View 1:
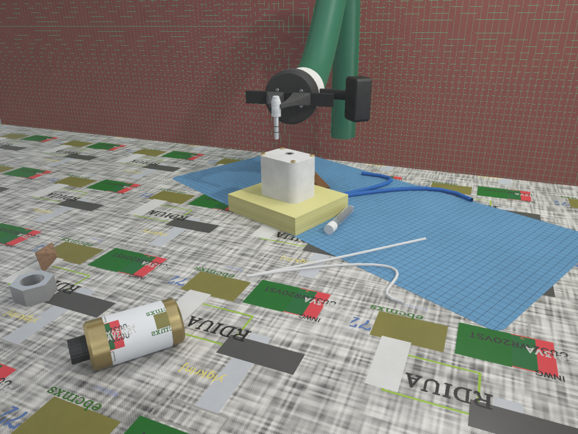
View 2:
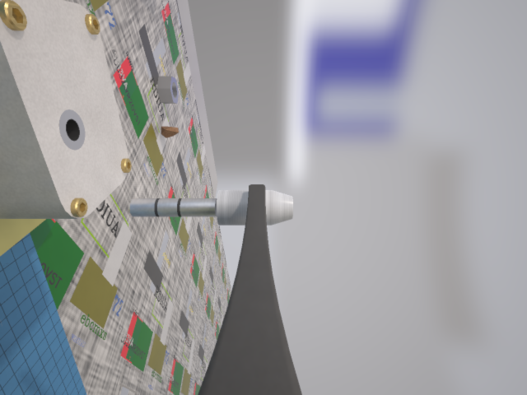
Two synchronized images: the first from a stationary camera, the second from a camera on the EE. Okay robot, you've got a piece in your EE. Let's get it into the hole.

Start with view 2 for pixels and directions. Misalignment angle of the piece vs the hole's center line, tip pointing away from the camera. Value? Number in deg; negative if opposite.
0

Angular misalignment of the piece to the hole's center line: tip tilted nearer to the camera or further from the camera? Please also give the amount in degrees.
0°
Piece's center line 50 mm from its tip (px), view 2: (277, 207)

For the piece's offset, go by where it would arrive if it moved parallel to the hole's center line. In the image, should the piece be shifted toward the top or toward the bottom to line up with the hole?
Toward the top

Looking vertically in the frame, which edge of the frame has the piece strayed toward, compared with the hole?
The bottom edge
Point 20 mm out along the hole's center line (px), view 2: (137, 130)
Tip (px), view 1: (276, 139)
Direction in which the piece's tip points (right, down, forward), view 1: [0.01, 0.92, 0.40]
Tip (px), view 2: (131, 207)
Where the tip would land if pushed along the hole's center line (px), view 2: (90, 207)
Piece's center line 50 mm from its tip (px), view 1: (275, 100)

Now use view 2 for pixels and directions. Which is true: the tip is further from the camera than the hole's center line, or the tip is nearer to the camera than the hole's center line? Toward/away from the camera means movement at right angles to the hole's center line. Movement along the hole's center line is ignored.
Further

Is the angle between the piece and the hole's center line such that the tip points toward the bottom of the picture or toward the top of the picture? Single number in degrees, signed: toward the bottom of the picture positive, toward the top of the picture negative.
0
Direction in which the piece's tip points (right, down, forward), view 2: [-1.00, 0.00, 0.00]
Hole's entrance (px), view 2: (72, 130)
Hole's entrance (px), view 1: (289, 153)
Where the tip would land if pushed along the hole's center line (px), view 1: (276, 149)

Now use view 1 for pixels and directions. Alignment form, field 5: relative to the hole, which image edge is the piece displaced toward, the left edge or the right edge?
Left edge

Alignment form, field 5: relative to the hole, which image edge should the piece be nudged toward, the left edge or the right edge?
Right edge
